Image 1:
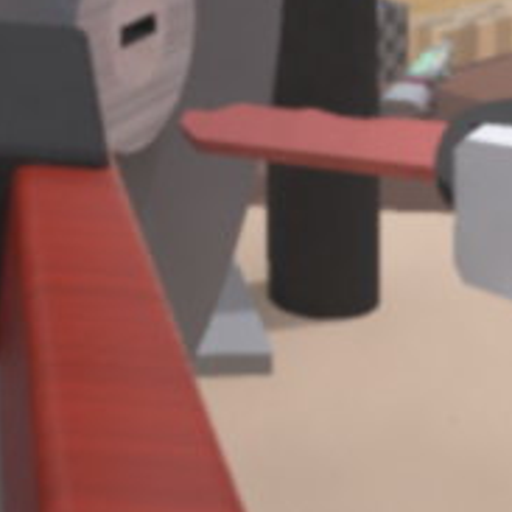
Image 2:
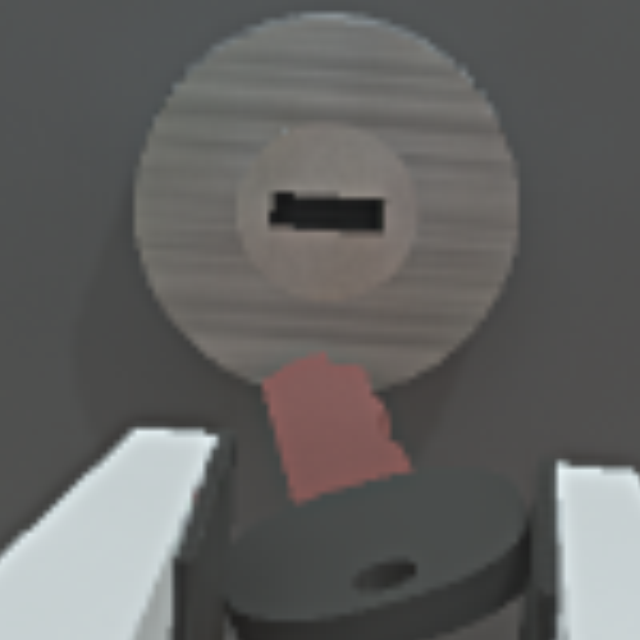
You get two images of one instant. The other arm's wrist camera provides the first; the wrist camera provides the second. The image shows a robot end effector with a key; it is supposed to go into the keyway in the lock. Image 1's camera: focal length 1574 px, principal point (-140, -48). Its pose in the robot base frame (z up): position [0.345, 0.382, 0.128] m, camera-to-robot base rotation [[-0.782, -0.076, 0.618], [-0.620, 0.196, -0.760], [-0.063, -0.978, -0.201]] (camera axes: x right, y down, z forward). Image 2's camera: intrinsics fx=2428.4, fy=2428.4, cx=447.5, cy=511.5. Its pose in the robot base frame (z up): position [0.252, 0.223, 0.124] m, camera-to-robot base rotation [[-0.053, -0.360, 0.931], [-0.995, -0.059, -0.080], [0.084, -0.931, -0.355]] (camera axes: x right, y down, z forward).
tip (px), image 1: (184, 122)
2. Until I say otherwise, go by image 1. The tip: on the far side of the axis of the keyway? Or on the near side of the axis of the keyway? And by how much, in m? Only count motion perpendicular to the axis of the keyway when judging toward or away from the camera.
far side, 0.0029 m
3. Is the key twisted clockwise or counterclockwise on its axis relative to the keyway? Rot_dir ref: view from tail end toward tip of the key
counterclockwise
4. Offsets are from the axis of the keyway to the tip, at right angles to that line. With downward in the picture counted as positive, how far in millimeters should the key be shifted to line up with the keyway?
-10.3 mm
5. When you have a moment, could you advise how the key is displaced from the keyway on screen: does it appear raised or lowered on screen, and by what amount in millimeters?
Lowered, 10.3 mm
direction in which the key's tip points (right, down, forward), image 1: [-0.84, -0.05, 0.54]
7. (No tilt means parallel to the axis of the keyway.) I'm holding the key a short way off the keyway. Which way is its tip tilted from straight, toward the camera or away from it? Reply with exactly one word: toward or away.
toward
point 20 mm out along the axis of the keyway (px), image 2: (329, 284)
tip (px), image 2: (312, 368)
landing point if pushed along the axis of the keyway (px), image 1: (138, 115)
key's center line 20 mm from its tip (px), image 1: (353, 142)
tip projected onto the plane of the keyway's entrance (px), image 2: (312, 344)
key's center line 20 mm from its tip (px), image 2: (342, 457)
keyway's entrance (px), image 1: (138, 30)
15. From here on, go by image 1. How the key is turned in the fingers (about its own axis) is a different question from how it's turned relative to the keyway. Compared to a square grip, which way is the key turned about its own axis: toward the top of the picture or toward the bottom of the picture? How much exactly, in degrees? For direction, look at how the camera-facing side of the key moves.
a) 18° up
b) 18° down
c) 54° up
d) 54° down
b
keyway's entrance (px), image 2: (327, 213)
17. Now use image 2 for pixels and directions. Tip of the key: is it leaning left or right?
Left.
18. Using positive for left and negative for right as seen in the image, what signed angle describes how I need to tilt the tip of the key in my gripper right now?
-6°
